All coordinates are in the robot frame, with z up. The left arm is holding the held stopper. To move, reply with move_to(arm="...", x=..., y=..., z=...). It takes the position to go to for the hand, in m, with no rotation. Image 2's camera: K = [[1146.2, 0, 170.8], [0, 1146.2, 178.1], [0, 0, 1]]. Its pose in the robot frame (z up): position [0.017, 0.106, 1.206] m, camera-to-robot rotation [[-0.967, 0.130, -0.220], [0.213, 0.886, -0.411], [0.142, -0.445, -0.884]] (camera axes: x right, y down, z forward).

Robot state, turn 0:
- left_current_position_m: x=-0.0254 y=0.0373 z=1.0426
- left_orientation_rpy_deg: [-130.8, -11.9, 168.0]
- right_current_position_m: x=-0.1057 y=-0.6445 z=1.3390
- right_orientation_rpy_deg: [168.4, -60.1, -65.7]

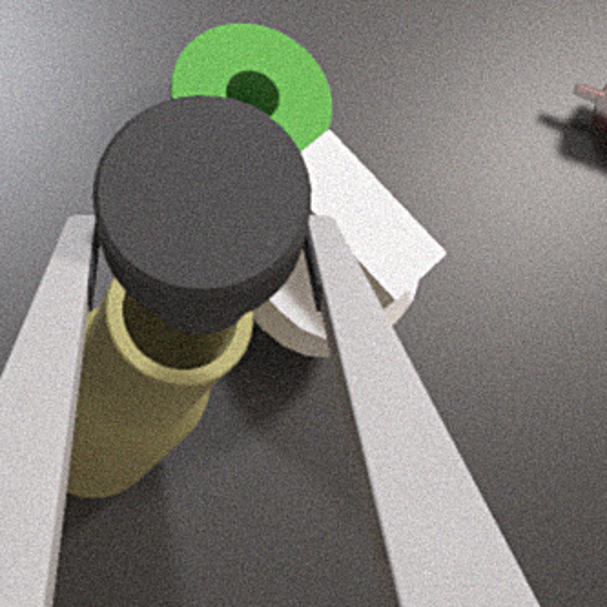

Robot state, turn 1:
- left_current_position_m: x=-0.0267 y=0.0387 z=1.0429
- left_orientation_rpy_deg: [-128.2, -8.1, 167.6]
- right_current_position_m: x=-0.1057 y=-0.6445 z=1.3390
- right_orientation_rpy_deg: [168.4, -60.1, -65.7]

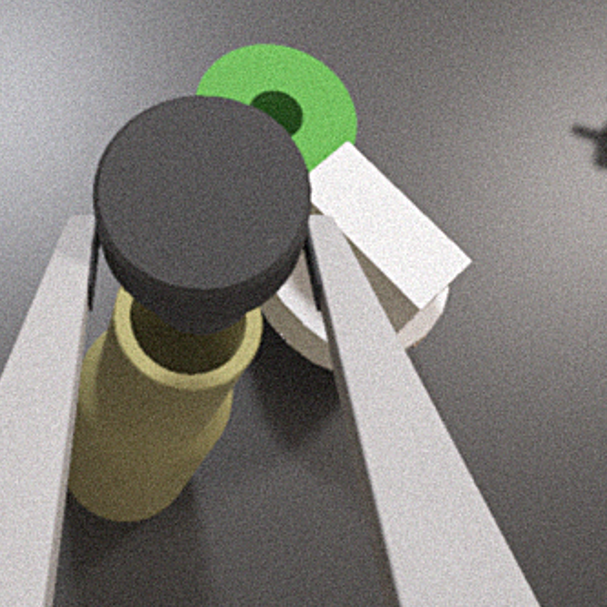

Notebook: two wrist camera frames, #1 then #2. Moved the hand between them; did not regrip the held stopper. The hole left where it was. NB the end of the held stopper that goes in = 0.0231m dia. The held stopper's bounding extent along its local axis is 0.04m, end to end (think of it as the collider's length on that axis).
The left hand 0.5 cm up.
move_to(arm="left", x=-0.0267, y=0.0387, z=1.0479)
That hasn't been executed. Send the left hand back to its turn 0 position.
move_to(arm="left", x=-0.0254, y=0.0373, z=1.0426)
